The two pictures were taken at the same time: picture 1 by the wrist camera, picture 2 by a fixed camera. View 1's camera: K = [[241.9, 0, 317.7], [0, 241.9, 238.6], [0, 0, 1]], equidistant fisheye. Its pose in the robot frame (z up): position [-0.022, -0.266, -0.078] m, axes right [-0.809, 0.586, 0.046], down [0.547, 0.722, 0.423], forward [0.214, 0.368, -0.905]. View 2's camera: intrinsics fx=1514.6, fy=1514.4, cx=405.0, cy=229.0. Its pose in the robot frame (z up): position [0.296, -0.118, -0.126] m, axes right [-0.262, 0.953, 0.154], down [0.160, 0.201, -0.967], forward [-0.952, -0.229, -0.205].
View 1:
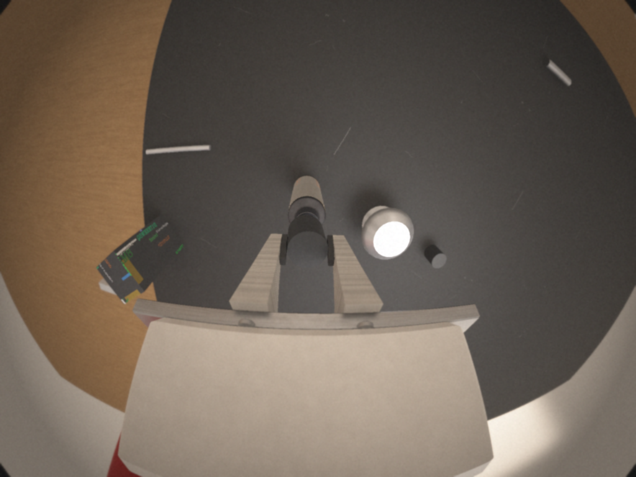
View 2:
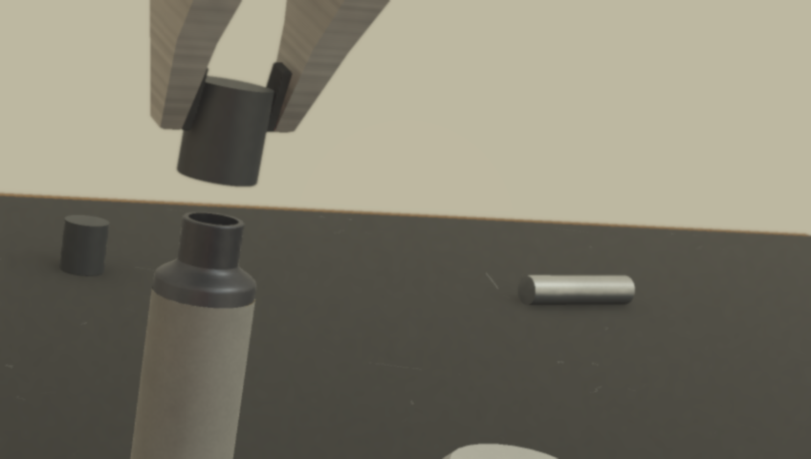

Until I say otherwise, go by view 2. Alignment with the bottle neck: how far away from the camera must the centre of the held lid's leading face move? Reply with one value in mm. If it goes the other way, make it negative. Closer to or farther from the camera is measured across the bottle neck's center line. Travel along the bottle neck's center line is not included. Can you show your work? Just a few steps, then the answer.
View 2: leading end at [216, 177], bottle neck at [213, 219]
View 1: leading end at [305, 231], bottle neck at [306, 224]
Let g be the gap along the axis, d the offset away from view 2's camera, and s the offset to the right in view 2
s ≈ -0.5 mm
In view 2 it looks 8.6 mm out along the axis: 0.98 g + 0.22 d = 8.6
In view 1 it looks 3.4 mm out along the axis: 0.37 g - 0.78 d + 0.5 s = 3.4
Solving: g = 8.9 mm, d = -0.5 mm
Final answer: 0.5

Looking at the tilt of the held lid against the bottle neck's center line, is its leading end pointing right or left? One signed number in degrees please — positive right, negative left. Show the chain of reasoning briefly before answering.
Leading end at [216, 177]
10 mm back along its center line: [225, 130]
If it were straight, that would be at [223, 130]
The difference has a component of 2.1 px right
At about 4.9 px/mm, that's 2.1 / 4.9 = 0.4 mm
Its tail end leans asin(0.4 / 10) = 2° that way, so its leading end points left
Final answer: -2

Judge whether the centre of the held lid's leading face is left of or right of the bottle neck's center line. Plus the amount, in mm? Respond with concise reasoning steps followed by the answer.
Leading end at [216, 177], bottle neck at [213, 219]
Gap along the axis ≈ 8.9 mm
Pushed straight on, it lands at [211, 219]
Its miss has a component of 2.4 px left
Scale that way ≈ 4.84 px/mm
Offset = 2.4 / 4.84 = 0.5 mm
Final answer: 0.5 mm left

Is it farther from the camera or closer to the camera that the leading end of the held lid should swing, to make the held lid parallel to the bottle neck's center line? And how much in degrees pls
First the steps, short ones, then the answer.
Leading end at [216, 177]
10 mm back along its center line: [225, 130]
If it were straight, that would be at [223, 130]
The difference has a component of 0.2 px farther from the camera
At about 0.77 px/mm, that's 0.2 / 0.77 = 0.3 mm
Its tail end leans asin(0.3 / 10) = 2° that way, so its leading end points closer to the camera
Final answer: 2° farther
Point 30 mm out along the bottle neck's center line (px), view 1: [307, 251]
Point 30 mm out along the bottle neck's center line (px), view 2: [232, 77]
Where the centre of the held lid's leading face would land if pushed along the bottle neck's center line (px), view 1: [305, 224]
